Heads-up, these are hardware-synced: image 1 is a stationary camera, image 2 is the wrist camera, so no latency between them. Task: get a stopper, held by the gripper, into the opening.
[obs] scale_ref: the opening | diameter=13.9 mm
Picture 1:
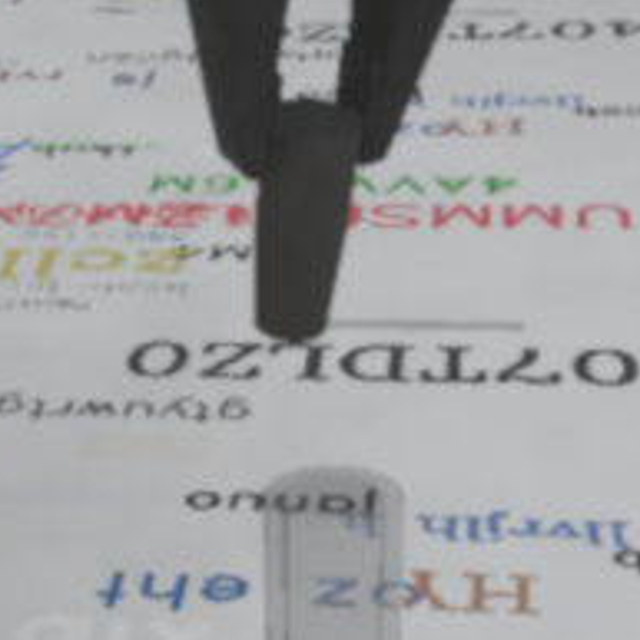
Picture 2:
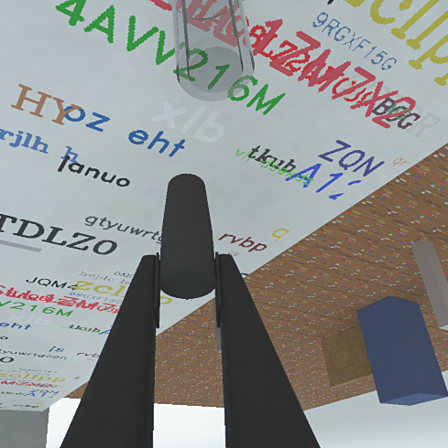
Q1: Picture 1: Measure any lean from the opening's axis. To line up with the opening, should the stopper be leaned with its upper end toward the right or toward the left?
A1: Its upper end should be leaned toward the left.
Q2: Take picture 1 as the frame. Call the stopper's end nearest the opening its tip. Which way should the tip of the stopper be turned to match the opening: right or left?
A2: Right
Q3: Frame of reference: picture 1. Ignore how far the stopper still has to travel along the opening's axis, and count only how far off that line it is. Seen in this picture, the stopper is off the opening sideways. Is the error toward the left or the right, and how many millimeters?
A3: Toward the left, 6.2 mm
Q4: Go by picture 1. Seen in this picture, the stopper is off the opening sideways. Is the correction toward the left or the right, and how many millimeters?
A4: Toward the right, 6.2 mm
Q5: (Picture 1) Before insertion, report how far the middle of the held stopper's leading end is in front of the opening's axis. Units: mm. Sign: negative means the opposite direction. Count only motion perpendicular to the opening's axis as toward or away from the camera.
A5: -29.7
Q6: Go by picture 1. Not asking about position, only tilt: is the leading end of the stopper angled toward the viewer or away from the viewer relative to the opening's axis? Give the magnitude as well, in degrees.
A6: away, 6 degrees
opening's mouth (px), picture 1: (333, 495)
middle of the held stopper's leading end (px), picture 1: (290, 324)
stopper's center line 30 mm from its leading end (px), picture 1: (310, 140)
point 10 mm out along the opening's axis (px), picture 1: (333, 431)
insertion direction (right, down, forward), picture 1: [0.07, 0.88, 0.47]
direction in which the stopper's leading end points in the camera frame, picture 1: [-0.03, 0.83, 0.56]
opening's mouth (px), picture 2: (215, 71)
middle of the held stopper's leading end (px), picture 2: (186, 187)
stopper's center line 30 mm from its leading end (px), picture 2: (187, 272)
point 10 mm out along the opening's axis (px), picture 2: (219, 99)
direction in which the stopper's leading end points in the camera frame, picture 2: [-0.02, -0.79, 0.61]
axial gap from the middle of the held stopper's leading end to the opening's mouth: 13.5 mm
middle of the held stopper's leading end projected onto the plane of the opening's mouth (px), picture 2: (184, 151)
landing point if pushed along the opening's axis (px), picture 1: (290, 406)
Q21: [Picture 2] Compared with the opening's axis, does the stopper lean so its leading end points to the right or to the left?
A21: right
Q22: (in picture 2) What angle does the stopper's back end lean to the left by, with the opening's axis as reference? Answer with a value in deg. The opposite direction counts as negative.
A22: 2
